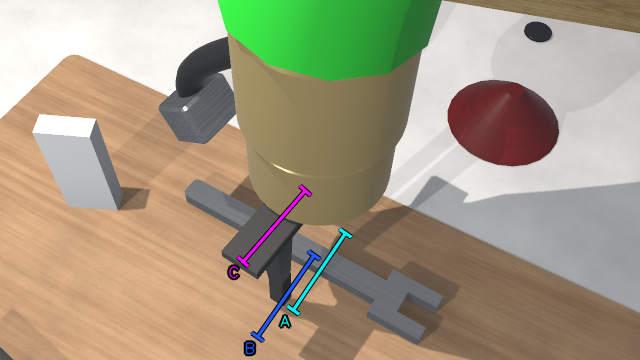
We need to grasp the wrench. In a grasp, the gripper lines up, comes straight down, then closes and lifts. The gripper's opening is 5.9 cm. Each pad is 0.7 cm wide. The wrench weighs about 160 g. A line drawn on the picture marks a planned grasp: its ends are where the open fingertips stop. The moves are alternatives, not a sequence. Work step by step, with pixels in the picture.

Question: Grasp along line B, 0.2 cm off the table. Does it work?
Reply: Open fingertips: (257, 336) and (314, 255)
Way in: a finger hits the wrench at (320, 252).
Answer: No.

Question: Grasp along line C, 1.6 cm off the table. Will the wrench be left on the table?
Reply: Open fingertips: (243, 261) and (305, 190)
Way in: clear.
Between the pads: nothing. They close 0.8 cm short of it.
Answer: Yes
